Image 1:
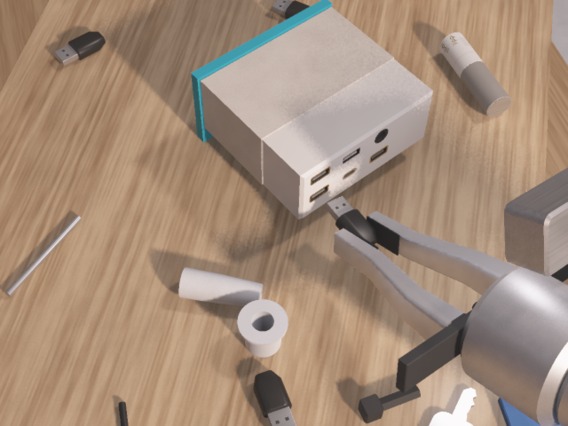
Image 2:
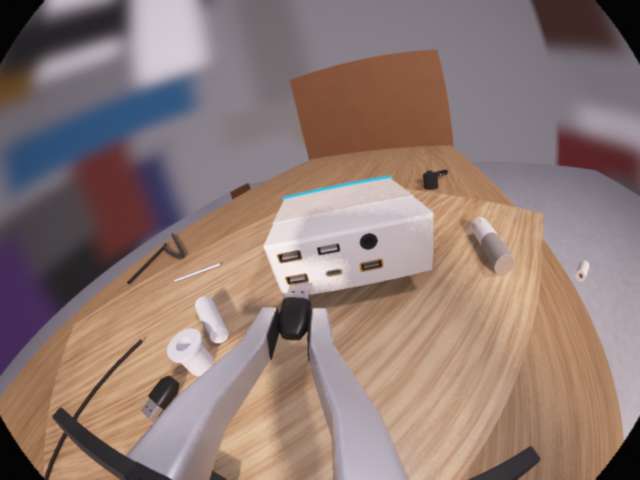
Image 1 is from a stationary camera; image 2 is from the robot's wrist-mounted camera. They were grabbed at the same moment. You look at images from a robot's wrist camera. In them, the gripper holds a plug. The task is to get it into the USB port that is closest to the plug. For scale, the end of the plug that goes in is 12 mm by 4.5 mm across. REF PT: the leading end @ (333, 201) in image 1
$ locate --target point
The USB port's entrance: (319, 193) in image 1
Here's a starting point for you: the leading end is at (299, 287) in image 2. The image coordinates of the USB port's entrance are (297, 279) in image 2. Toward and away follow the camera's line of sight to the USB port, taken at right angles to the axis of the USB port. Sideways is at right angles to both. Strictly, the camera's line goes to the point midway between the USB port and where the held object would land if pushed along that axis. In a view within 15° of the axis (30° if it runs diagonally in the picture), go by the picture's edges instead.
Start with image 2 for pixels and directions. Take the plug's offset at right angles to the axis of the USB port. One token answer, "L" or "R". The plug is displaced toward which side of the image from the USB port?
R

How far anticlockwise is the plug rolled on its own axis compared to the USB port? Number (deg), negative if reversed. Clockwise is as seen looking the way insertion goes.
-12

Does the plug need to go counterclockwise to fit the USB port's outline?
Yes

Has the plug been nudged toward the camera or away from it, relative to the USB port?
Toward it

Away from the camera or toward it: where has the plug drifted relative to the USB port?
Toward it

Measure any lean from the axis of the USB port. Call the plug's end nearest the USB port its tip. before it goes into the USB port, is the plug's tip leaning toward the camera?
yes

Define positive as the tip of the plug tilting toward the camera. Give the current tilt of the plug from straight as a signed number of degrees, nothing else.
6
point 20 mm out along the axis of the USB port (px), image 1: (342, 215)
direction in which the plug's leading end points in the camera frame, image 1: [-0.57, -0.71, 0.42]
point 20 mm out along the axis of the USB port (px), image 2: (294, 300)
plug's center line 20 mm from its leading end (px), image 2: (294, 314)
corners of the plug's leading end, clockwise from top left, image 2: (289, 284), (309, 285), (309, 291), (289, 290)
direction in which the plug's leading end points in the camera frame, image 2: [0.05, -0.53, 0.84]
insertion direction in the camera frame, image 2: [0.00, -0.46, 0.89]
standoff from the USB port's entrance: 9.7 mm
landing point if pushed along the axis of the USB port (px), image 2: (300, 278)
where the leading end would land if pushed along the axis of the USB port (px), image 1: (322, 191)
